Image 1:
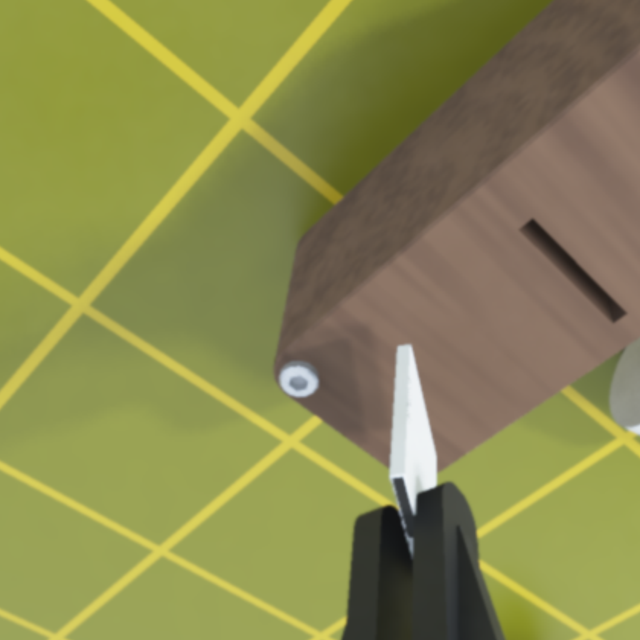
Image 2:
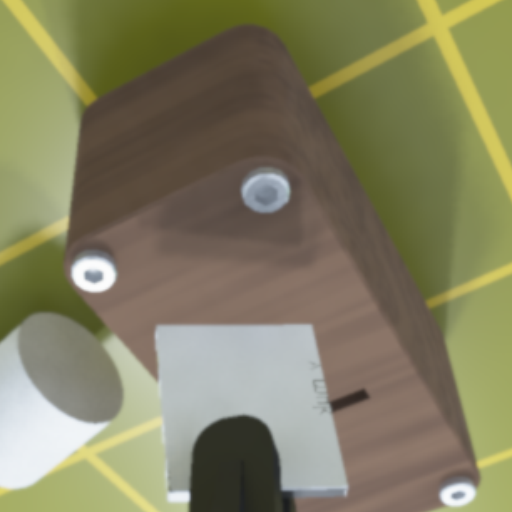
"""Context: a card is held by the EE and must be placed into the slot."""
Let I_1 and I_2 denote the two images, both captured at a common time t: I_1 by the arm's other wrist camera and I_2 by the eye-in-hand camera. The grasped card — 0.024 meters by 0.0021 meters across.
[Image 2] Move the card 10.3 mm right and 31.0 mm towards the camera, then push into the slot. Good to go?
Not yet. That move goes the wrong way. Swing the card's back end 4° left, pivoting on its leading end. Turn it 34° counterclockwise, as seen from its back end. Move the card 10.3 mm right and 31.0 mm away from the camera. Then guide it straight in.
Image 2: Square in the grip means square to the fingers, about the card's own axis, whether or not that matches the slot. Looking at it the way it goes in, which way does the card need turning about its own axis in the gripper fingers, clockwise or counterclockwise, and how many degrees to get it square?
19° counterclockwise
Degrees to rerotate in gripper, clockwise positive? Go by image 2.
-19°
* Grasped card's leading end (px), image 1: [417, 403]
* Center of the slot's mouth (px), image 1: [574, 273]
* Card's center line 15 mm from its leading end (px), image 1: [415, 460]
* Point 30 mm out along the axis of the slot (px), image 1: [600, 393]
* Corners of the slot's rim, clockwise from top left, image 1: [518, 229], [533, 217], [627, 313], [613, 323]
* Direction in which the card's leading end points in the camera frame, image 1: [0.02, -0.65, 0.76]
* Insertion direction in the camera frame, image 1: [0.01, -0.69, 0.72]
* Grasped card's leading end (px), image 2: [234, 329]
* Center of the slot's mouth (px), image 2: [304, 417]
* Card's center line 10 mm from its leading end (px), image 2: [240, 375]
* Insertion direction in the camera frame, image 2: [-0.05, -0.73, 0.68]
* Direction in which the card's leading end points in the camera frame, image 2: [-0.11, -0.73, 0.68]
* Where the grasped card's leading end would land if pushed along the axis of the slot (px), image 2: [232, 294]
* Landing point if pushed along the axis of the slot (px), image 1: [417, 372]
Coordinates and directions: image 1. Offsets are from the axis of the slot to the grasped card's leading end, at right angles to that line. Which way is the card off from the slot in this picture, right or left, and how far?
Left, 27.8 mm
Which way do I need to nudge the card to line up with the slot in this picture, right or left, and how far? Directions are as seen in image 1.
Right, 27.8 mm
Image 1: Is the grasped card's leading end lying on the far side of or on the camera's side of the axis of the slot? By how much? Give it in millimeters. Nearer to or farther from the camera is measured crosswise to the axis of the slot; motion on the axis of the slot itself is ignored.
17.3 mm to the far side
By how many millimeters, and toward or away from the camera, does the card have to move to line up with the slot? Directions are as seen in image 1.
17.3 mm toward the camera.
